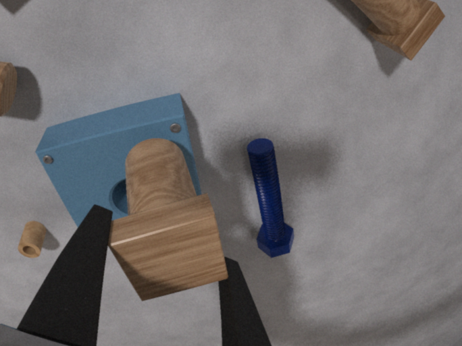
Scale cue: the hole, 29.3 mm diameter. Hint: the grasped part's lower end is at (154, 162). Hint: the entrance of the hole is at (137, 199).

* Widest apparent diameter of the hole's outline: 52 px
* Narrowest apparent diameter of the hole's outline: 39 px
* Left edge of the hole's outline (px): (111, 199)
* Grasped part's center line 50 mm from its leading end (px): (169, 238)
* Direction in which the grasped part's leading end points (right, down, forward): [-0.14, -0.65, 0.75]
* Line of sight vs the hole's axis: 41°
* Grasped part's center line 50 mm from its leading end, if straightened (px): (157, 243)
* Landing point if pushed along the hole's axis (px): (154, 149)

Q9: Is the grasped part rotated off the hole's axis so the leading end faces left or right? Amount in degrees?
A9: Left, 5°

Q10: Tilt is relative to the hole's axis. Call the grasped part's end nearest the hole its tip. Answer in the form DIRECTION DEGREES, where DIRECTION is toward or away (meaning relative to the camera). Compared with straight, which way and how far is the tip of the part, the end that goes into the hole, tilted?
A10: away 3

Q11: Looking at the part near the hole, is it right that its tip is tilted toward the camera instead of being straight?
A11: No

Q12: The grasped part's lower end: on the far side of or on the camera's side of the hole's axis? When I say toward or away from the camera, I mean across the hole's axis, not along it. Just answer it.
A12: Camera's side

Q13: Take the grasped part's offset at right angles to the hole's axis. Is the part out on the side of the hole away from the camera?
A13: No
